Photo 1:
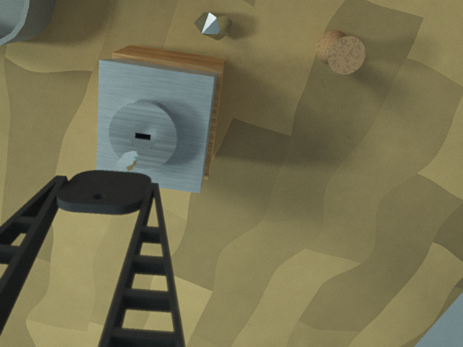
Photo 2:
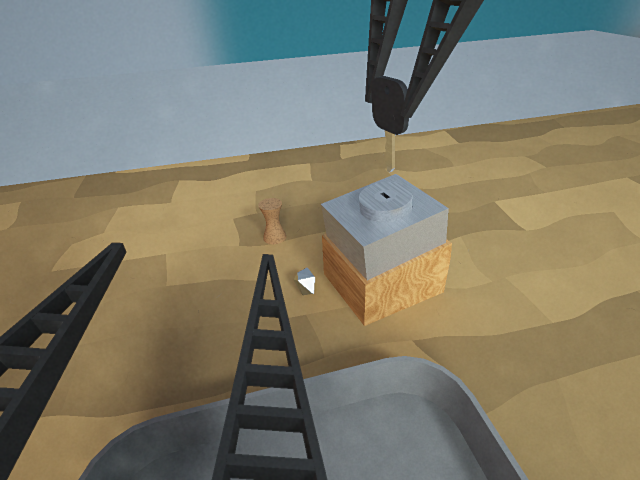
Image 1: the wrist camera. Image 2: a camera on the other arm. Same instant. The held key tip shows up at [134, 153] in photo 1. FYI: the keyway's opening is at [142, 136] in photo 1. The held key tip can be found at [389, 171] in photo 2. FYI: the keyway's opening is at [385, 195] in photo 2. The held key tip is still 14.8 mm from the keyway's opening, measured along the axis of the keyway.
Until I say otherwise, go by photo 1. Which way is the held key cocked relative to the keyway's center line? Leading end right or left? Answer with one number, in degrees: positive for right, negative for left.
-1

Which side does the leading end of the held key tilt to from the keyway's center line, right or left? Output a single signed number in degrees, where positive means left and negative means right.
1

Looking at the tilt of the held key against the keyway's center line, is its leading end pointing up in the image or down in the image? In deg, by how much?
Up, 3 degrees

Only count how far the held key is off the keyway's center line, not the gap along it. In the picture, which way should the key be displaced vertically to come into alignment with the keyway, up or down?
Up

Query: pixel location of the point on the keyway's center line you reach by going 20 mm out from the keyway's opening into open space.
[131, 147]

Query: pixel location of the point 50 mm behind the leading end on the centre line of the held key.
[94, 207]

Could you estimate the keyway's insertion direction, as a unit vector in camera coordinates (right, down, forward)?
[0.01, -0.32, 0.95]

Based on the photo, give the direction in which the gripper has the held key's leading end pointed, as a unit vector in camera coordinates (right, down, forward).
[0.00, -0.38, 0.93]

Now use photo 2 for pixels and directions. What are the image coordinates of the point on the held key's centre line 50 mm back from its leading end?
[389, 80]

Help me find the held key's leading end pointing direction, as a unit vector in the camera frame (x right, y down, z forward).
[0.11, 0.80, 0.60]

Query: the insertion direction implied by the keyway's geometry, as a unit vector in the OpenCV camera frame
[0.15, 0.77, 0.63]

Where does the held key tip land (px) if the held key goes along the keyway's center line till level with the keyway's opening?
[390, 193]

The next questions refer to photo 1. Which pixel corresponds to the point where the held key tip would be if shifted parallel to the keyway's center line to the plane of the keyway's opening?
[142, 144]

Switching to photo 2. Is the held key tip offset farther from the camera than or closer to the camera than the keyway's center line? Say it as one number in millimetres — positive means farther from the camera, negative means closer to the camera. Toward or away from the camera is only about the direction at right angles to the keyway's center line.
2.3

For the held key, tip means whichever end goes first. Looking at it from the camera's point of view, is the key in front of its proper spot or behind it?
behind
